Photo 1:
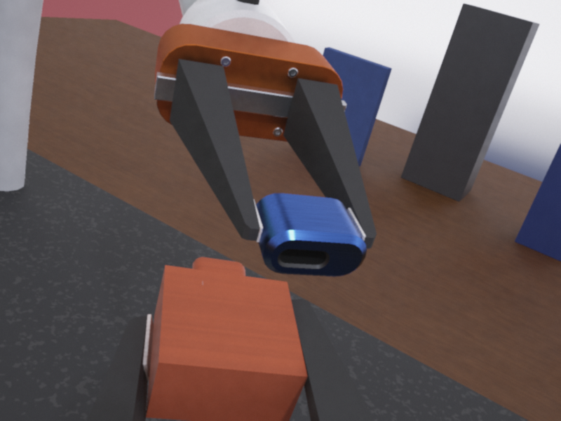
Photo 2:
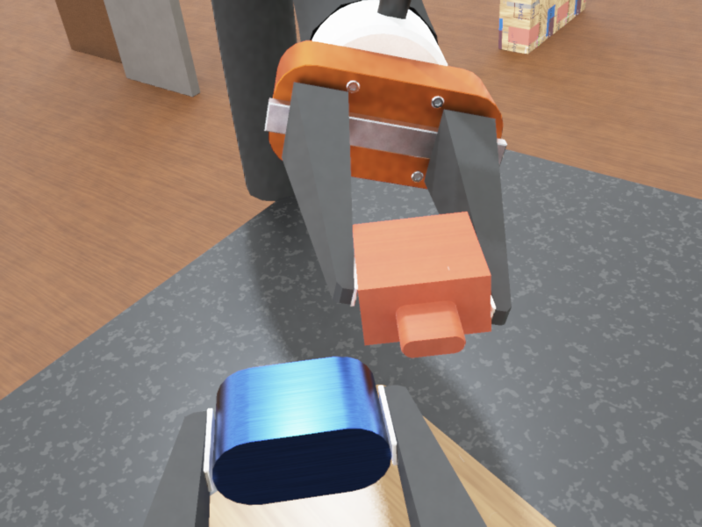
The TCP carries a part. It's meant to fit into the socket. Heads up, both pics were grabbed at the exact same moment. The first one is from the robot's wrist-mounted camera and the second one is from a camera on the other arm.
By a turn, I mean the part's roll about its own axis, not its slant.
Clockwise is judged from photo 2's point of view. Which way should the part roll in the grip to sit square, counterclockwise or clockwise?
clockwise
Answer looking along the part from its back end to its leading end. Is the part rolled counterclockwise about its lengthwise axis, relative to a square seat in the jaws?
no
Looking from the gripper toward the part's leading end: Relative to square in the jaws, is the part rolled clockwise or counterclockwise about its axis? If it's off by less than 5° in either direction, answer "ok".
clockwise
